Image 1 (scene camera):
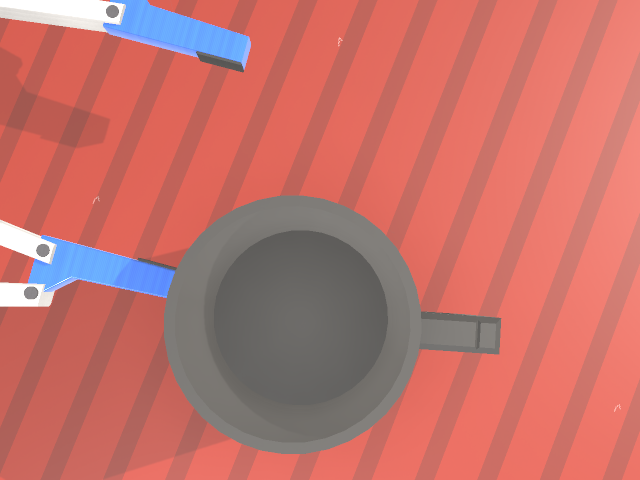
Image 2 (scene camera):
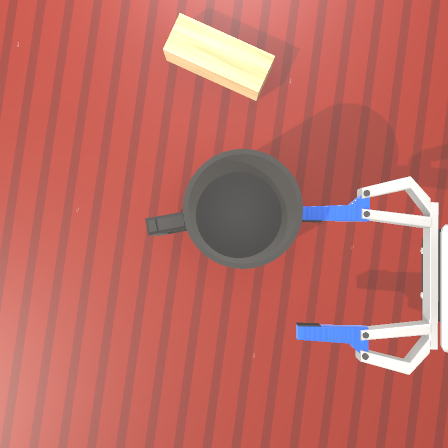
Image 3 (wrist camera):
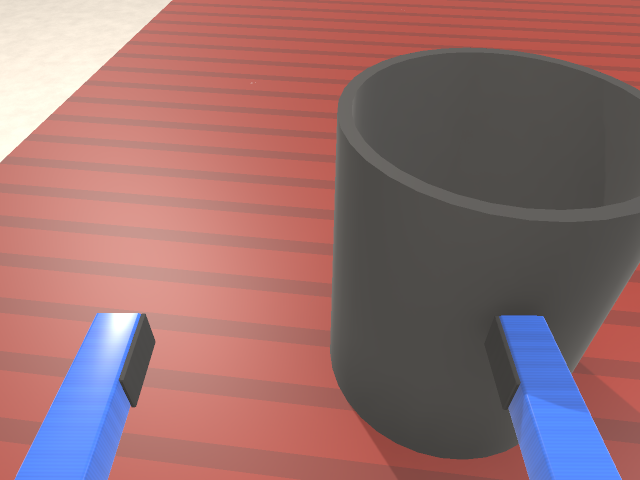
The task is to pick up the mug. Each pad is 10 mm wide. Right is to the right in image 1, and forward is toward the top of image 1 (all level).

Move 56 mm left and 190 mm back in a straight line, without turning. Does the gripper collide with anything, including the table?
No
